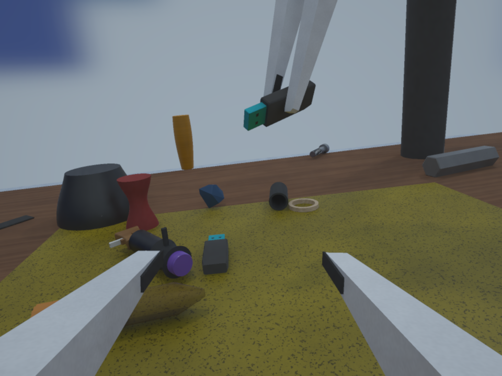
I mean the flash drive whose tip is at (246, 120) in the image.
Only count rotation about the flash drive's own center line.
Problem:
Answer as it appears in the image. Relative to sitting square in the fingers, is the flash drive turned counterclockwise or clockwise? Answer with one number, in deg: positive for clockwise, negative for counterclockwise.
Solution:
32
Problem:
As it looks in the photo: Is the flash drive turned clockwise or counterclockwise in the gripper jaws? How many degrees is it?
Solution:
32 deg clockwise
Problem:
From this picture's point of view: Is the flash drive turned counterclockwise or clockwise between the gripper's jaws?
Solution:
Clockwise
